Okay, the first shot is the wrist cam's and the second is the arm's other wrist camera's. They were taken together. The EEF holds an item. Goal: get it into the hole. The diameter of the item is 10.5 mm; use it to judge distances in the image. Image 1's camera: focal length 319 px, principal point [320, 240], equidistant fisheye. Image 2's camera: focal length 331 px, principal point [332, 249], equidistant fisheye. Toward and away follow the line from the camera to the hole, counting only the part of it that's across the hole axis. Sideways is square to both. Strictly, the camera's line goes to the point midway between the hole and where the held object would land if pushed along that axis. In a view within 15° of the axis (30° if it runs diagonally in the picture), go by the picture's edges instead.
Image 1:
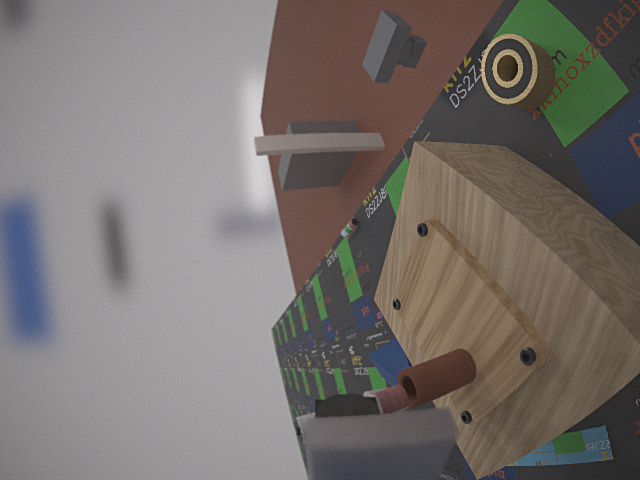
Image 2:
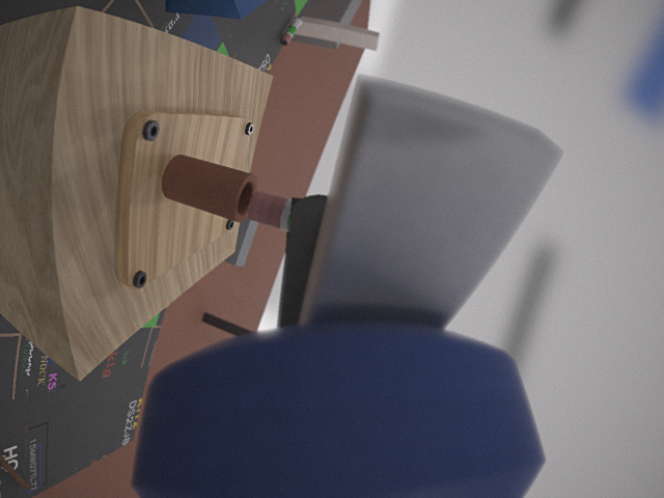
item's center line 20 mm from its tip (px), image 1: [358, 412]

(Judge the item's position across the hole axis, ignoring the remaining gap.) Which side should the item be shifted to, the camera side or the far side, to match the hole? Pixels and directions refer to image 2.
The far side, 1.8 mm.

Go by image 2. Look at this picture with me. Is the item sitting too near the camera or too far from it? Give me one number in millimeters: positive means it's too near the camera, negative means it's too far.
+1.8 mm
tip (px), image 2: [253, 205]
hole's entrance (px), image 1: [408, 389]
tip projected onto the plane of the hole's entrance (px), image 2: [243, 202]
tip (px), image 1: [402, 395]
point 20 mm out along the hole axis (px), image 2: [299, 215]
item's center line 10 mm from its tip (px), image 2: [280, 212]
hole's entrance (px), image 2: [246, 198]
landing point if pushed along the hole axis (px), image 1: [410, 392]

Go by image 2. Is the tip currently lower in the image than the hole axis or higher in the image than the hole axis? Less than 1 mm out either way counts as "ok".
lower

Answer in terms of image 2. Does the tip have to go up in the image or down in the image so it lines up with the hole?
up
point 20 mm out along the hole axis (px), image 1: [365, 404]

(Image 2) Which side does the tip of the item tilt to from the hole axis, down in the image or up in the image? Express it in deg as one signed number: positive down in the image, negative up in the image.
2

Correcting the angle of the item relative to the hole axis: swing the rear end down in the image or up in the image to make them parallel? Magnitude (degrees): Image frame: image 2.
2° down

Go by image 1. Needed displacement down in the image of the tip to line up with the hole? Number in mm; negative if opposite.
-1.8
